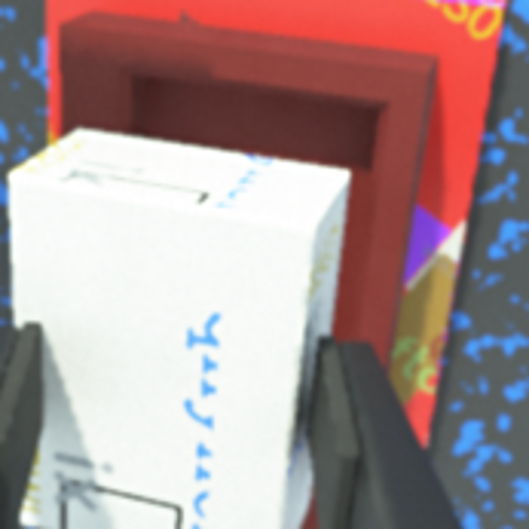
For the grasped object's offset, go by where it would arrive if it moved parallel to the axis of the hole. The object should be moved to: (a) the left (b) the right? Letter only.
a
